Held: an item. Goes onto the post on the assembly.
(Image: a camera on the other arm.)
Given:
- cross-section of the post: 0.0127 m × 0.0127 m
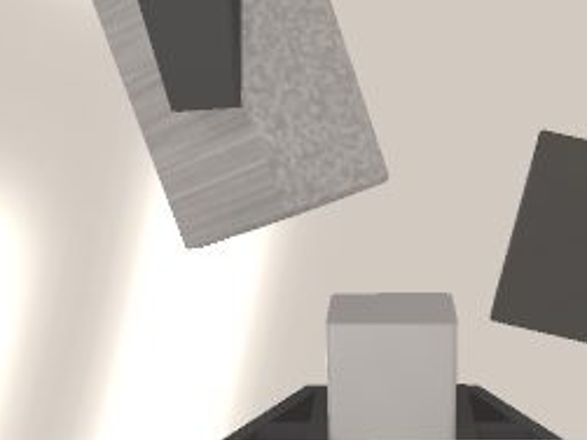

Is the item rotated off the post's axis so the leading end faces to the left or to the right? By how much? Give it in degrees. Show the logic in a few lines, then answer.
Leading end at [291, 215]
10 mm back along its center line: [262, 132]
If it were straight, that would be at [288, 128]
The difference has a component of 27.2 px to the left
At about 8.59 px/mm, that's 27.2 / 8.59 = 3.2 mm
Its back end leans asin(3.2 / 10) = 19° that way, so its leading end points to the right
So: 19° right

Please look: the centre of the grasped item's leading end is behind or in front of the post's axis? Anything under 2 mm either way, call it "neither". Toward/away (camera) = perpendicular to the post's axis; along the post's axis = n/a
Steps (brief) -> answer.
Leading end at [291, 215], post at [391, 308]
Gap along the axis ≈ 5.1 mm
Pushed straight on, it lands at [292, 257]
Its miss has a component of 51.5 px away from the viewer
Scale that way ≈ 2.04 px/mm
Offset = 51.5 / 2.04 = 25.2 mm
So: behind

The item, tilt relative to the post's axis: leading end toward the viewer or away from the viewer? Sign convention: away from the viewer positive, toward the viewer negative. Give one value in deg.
-10

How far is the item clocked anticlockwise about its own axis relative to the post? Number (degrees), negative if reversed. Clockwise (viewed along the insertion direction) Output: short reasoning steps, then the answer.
Across its leading end, its midline runs from [207, 246] to [383, 180]
Matched to the post, that would run from [188, 252] to [396, 177]
So it's rolled about 26° clockwise
So: -26
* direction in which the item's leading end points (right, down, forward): [0.33, 0.92, 0.20]
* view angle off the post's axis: 76°
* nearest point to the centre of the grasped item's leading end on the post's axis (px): [391, 257]
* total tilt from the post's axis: 21°
